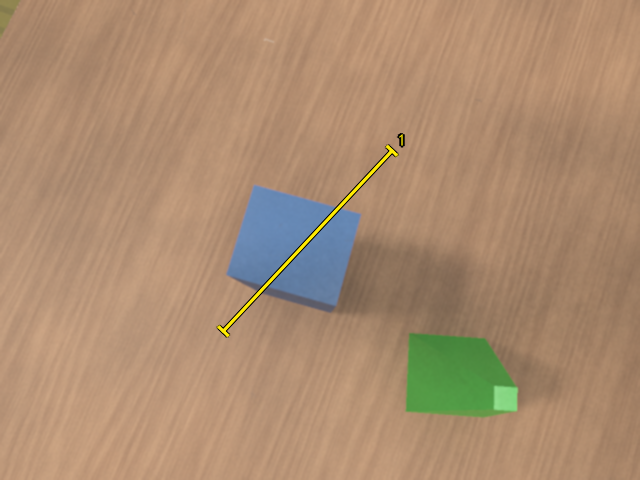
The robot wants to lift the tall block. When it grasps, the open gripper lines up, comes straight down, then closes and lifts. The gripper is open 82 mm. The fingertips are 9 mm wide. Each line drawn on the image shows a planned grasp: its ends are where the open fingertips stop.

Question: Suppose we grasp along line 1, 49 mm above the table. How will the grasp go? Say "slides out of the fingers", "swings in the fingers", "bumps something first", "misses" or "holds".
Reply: holds

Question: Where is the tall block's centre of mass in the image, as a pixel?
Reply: [300, 262]
